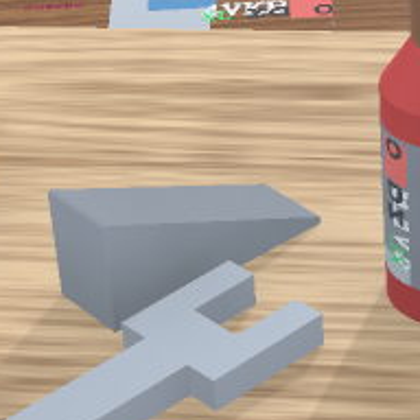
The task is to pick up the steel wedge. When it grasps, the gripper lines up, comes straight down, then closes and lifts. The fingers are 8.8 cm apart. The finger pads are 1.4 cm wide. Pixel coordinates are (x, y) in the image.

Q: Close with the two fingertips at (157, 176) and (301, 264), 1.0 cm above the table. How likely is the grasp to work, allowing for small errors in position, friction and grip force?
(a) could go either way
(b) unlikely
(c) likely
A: a
